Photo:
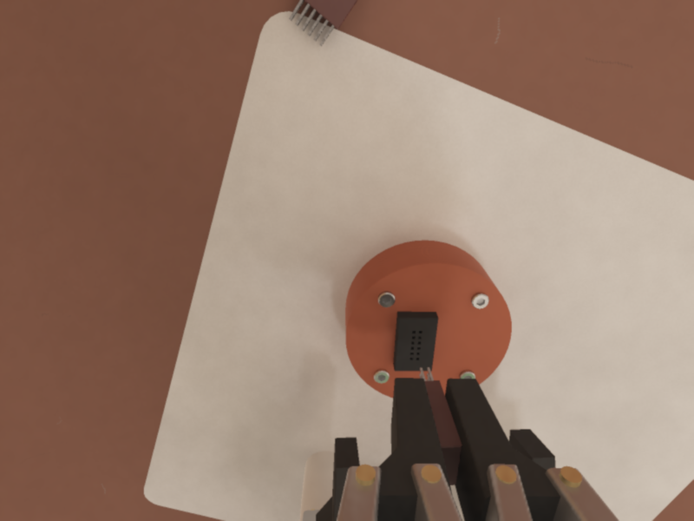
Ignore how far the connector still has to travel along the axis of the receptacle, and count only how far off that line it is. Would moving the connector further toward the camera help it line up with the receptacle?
No
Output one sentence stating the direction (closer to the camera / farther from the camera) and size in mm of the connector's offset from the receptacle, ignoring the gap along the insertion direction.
The connector is 2.3 mm closer to the camera.
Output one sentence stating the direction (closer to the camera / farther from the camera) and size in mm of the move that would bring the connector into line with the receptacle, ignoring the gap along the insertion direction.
Move it 2.3 mm farther from the camera.
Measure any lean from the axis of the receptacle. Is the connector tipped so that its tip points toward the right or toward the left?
Its tip points toward the left.
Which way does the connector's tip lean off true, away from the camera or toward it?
Toward
